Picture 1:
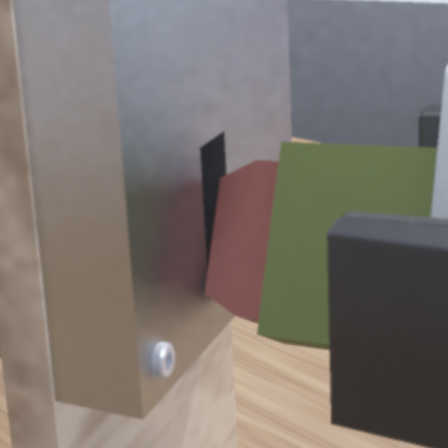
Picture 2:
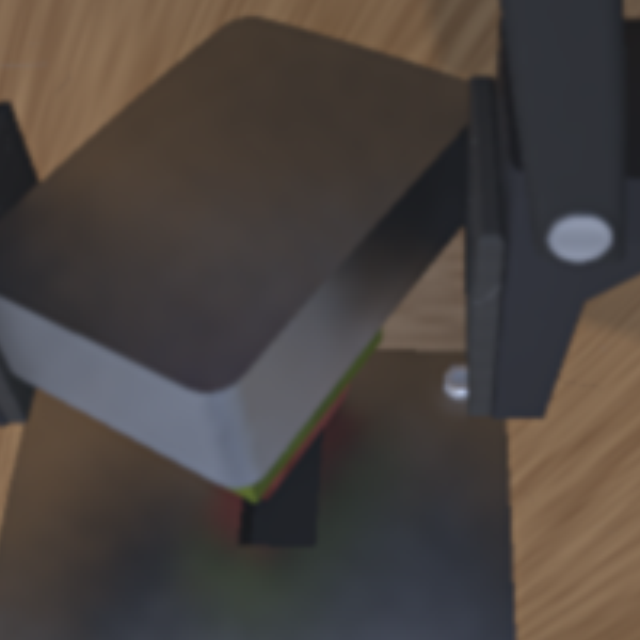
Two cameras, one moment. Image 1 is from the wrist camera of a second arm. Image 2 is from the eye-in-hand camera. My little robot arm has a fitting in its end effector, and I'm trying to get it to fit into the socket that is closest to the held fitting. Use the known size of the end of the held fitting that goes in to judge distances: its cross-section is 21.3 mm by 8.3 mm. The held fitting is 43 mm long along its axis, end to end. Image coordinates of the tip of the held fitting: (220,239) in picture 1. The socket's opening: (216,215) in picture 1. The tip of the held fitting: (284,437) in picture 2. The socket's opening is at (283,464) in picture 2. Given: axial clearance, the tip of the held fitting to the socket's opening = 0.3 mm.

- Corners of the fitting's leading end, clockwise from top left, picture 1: (220,177), (234,187), (219,299), (204,293)
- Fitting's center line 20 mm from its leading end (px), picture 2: (261,330)
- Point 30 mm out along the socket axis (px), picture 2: (253,294)
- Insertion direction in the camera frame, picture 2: [-0.02, 0.46, 0.89]
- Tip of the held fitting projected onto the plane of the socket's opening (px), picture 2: (284,439)
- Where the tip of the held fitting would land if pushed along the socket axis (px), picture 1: (218,239)

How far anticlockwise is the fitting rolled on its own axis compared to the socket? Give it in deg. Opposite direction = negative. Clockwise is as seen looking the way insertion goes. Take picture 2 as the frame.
-30

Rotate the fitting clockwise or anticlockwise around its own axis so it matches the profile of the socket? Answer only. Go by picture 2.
Anticlockwise

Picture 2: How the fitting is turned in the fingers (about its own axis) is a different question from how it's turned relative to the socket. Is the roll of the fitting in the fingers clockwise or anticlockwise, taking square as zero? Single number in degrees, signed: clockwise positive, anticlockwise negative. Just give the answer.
30

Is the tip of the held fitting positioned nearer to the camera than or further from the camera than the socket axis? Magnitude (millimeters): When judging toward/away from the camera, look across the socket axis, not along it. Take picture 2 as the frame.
3.6 mm further

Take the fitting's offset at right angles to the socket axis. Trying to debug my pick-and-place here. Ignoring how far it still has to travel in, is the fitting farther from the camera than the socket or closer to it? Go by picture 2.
Farther
